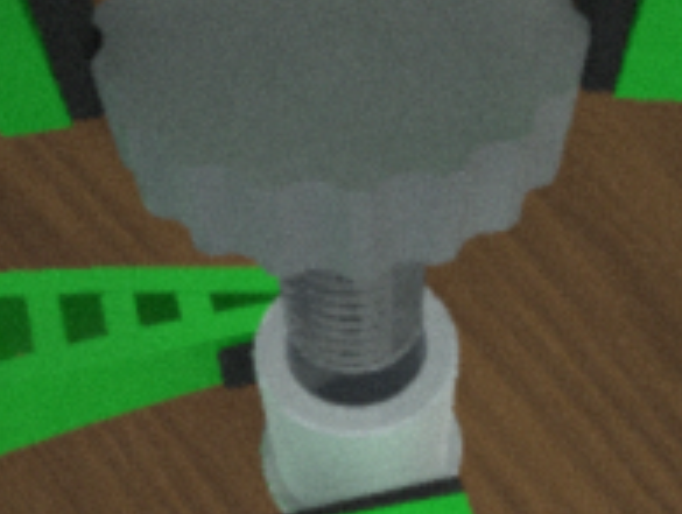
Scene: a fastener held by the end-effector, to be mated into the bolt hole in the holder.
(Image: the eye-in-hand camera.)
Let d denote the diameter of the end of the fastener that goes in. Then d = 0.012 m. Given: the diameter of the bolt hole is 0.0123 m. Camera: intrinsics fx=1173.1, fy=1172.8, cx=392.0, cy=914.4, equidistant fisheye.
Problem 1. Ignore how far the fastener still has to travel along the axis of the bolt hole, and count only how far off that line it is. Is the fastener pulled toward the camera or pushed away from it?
pushed
